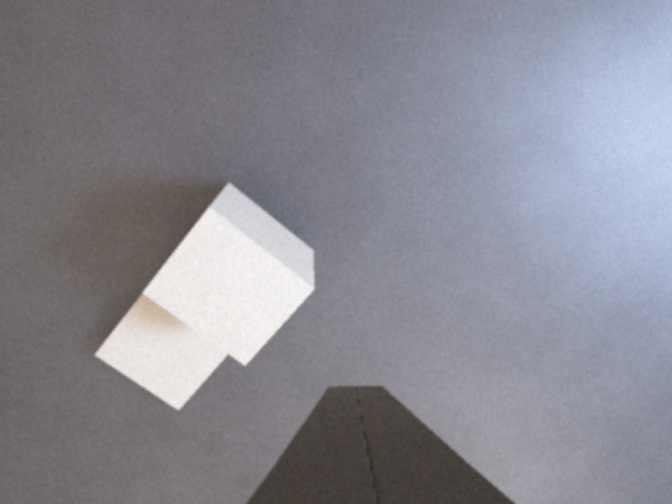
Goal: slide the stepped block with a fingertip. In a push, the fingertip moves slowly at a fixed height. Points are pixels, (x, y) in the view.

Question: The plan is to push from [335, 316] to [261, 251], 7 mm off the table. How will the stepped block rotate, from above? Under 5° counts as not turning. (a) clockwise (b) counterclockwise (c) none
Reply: b
